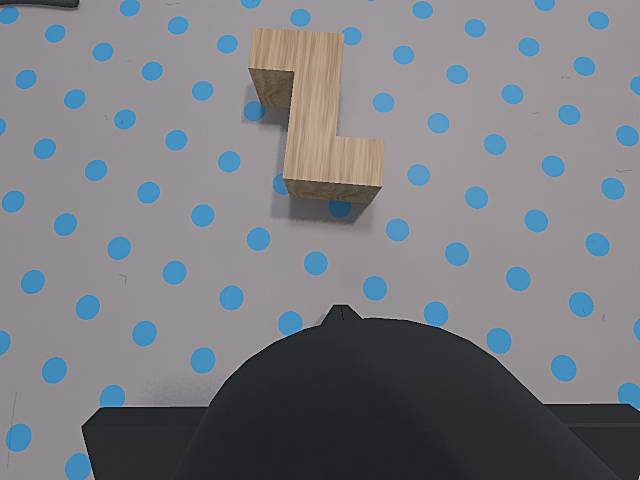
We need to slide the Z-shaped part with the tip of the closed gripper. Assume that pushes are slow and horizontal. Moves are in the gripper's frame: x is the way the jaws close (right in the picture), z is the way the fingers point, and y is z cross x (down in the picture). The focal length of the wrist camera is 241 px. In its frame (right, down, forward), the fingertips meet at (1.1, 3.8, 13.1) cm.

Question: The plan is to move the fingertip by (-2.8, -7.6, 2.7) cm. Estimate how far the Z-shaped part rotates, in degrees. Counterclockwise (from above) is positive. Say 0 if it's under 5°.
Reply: -9

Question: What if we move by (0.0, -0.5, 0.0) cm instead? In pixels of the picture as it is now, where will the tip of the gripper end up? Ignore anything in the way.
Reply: (340, 301)

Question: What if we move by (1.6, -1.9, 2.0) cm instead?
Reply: (364, 264)

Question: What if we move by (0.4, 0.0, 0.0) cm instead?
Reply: (348, 310)

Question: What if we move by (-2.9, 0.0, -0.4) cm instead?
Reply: (286, 314)

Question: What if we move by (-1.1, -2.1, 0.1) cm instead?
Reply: (320, 272)
